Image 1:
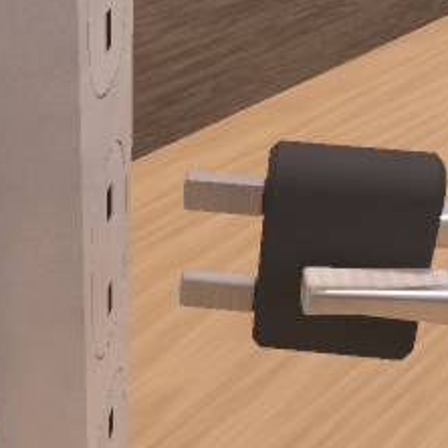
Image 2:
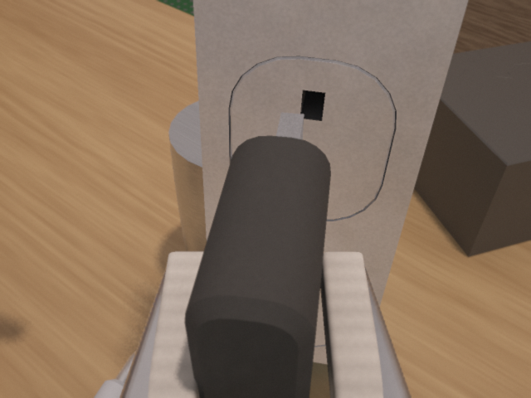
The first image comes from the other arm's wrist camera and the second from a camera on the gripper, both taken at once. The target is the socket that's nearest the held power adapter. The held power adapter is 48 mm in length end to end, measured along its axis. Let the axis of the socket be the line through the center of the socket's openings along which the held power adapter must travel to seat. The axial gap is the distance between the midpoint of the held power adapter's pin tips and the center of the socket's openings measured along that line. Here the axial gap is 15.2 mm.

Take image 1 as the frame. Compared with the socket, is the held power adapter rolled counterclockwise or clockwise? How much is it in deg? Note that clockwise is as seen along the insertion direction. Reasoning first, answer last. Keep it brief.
Across its leading end, its midline runs from (180, 300) to (185, 175)
Matched to the socket, that would run from (179, 301) to (185, 174)
So it's rolled about 2° counterclockwise
Answer: Counterclockwise, 2°

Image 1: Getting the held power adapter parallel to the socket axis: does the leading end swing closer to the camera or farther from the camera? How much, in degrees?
Farther, 1°

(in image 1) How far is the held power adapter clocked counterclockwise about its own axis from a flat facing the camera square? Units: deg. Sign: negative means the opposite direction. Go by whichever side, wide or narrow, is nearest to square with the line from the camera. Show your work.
Across its leading end, its midline runs from (180, 300) to (185, 175)
Square to the camera, that would run from (176, 311) to (188, 168)
So it's rolled about 29° counterclockwise
Answer: +29

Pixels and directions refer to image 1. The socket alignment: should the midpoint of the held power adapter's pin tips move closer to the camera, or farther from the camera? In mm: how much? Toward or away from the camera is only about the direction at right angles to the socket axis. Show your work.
Image 1: leading end at (182, 240), socket at (109, 251)
Image 2: leading end at (290, 173), socket at (307, 148)
Let g be the gap along the axis, d the offset away from image 1's camera, and s the offset downward in image 1
s ≈ -3.7 mm
In image 1 it looks 14.2 mm out along the axis: 0.98 g + 0.18 d = 14.2
In image 2 it looks -2.4 mm across the axis (right is positive): 0.91 d - 0.41 s = -2.4
Solving: g = 15.3 mm, d = -4.3 mm
Answer: Farther, 4.3 mm

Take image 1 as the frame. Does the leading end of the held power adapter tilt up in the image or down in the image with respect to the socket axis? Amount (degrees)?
Down, 1°

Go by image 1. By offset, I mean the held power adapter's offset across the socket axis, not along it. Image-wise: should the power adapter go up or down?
Down

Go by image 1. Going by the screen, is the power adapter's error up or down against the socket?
The error is up on the screen.

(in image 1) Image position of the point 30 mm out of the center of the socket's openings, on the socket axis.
(255, 266)

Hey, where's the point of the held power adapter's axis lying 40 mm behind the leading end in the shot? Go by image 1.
(384, 258)

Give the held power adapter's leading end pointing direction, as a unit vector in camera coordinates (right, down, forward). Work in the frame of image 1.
[-0.99, -0.10, 0.07]

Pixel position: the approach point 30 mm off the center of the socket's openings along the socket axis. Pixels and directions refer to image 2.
(289, 249)

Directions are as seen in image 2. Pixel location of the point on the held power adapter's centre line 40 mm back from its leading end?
(258, 354)

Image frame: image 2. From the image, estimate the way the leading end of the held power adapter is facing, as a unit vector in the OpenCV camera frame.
[0.14, -0.68, 0.72]

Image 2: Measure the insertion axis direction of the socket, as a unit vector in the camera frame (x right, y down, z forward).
[0.17, -0.67, 0.72]

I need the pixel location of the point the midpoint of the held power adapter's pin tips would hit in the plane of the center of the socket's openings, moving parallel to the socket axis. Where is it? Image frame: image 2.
(300, 127)

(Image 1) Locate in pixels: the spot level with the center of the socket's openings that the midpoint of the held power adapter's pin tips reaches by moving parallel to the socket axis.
(107, 233)
